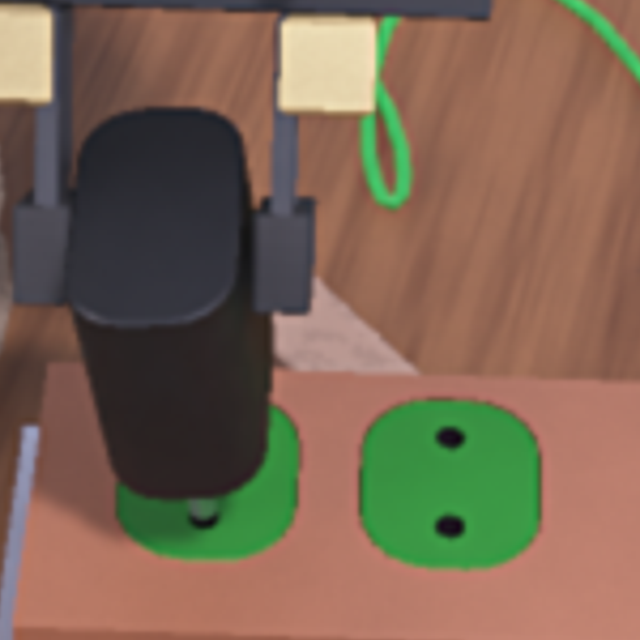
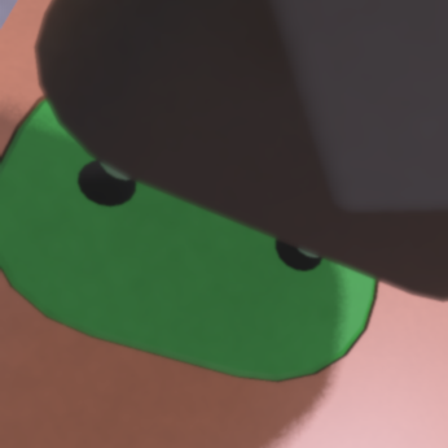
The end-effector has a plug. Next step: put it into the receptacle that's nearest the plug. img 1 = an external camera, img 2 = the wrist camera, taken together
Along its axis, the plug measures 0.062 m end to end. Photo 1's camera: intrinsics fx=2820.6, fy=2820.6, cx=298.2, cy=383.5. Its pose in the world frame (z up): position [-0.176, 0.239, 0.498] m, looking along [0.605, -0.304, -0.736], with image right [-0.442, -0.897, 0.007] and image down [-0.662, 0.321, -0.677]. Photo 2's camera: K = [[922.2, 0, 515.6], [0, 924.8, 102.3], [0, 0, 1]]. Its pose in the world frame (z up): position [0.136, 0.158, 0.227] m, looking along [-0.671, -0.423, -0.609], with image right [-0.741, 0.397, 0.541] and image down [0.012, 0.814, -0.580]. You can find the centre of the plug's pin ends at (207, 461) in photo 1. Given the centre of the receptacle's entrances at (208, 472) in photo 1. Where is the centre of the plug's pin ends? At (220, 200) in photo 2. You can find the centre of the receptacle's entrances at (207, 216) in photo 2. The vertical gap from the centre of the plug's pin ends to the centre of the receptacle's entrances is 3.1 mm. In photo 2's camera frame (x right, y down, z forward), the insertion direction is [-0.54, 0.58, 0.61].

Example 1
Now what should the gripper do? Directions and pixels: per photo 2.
Tilt the plug's tail end 7 degrees left and 4 degrees farther from the camera, pivoting on its bottom. Then push it straight in.
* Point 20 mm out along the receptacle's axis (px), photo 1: (206, 389)
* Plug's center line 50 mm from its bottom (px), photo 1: (166, 264)
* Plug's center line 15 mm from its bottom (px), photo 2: (295, 129)
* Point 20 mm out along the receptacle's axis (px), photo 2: (289, 94)
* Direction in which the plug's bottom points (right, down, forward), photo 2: [-0.62, 0.47, 0.63]
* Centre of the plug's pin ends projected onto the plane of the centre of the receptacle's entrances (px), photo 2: (209, 217)
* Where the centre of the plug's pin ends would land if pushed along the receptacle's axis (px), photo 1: (208, 473)
